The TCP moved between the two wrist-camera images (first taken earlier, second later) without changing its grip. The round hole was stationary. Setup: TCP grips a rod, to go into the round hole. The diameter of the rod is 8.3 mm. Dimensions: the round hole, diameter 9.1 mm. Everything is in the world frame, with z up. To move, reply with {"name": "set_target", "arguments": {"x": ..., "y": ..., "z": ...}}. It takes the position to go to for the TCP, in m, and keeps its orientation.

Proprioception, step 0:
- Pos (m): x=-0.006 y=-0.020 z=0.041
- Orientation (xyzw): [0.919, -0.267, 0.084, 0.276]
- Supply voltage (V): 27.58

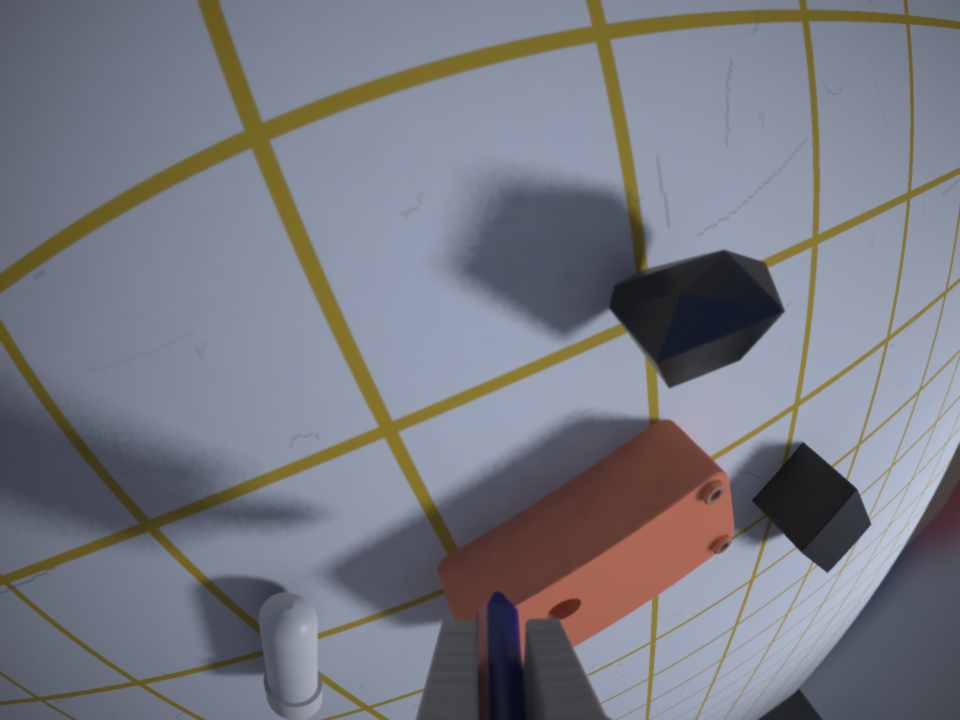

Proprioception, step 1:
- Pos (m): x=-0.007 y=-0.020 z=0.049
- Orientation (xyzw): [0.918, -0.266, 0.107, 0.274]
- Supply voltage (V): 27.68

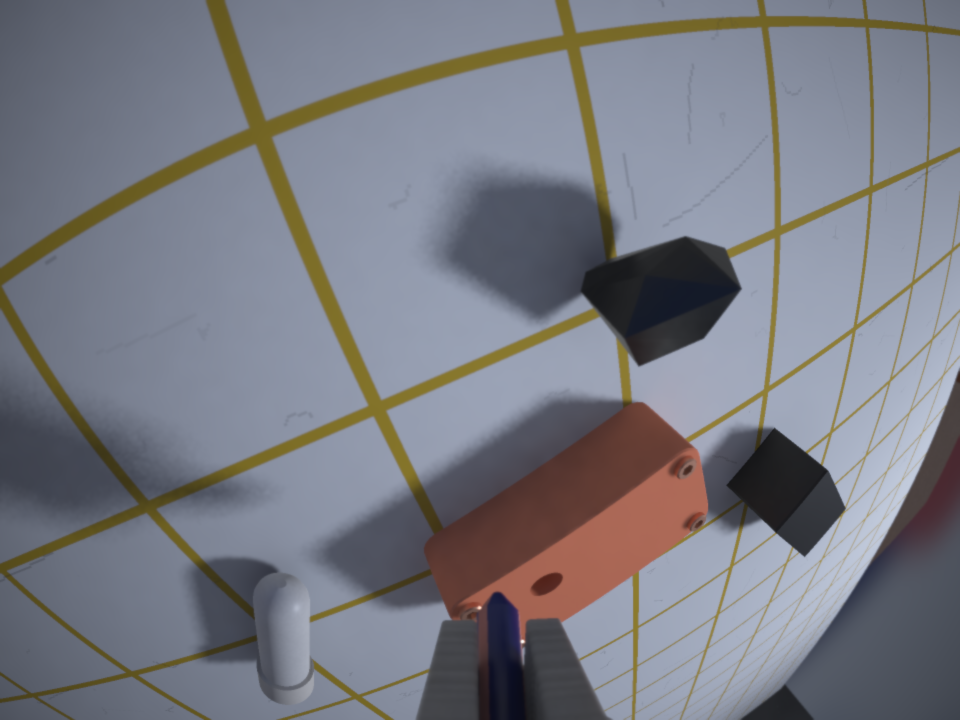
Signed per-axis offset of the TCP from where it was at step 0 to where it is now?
x=-0.001 y=0.000 z=0.008
